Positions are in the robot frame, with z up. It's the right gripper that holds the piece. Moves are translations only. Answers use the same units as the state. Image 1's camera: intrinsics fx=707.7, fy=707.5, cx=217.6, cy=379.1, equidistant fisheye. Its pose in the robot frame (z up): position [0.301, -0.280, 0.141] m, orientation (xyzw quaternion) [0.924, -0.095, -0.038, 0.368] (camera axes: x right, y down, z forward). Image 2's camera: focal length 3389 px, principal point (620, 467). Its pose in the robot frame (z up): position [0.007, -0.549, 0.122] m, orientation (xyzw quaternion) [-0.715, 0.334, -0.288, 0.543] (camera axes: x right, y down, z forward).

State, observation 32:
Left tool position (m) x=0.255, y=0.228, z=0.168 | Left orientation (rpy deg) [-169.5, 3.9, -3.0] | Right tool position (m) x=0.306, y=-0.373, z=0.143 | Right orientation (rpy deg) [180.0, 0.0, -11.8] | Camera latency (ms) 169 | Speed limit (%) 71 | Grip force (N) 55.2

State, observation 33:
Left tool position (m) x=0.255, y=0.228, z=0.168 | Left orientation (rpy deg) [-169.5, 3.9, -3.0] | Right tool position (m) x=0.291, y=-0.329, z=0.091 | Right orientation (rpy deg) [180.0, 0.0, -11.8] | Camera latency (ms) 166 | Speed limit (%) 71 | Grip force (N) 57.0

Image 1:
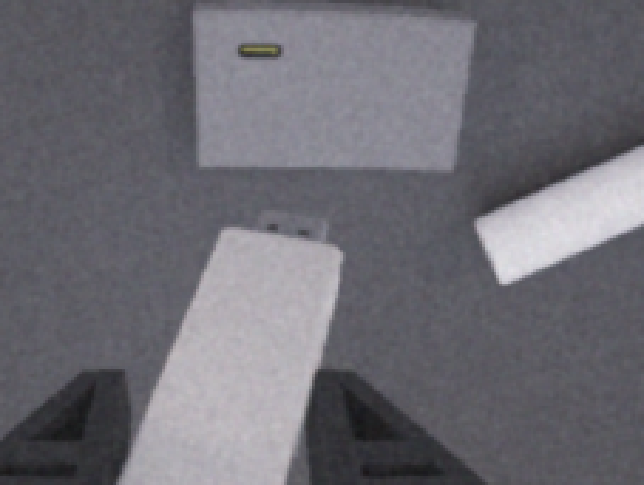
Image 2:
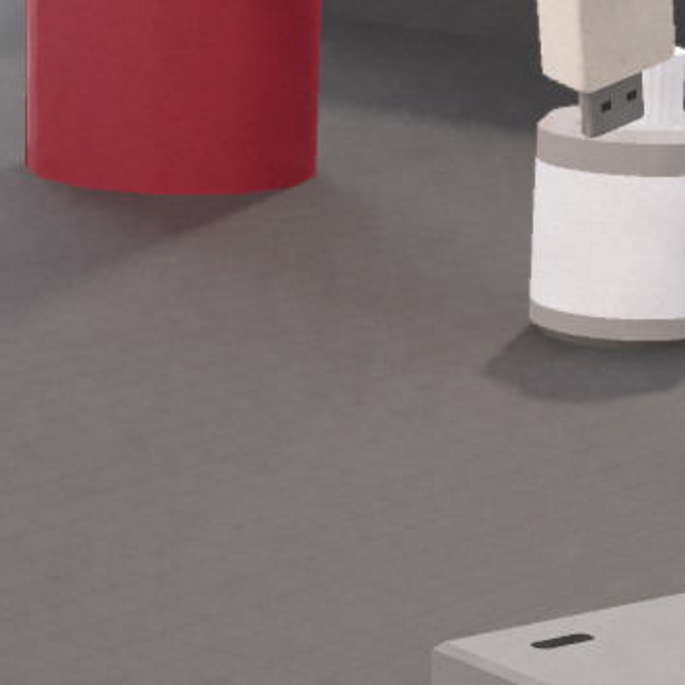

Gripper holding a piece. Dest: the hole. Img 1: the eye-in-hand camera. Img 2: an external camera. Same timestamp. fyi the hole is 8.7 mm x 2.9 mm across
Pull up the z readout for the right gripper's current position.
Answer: 0.091

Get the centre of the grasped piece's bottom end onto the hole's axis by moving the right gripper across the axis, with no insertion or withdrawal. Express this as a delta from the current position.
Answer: x=0.000, y=0.003, z=0.000
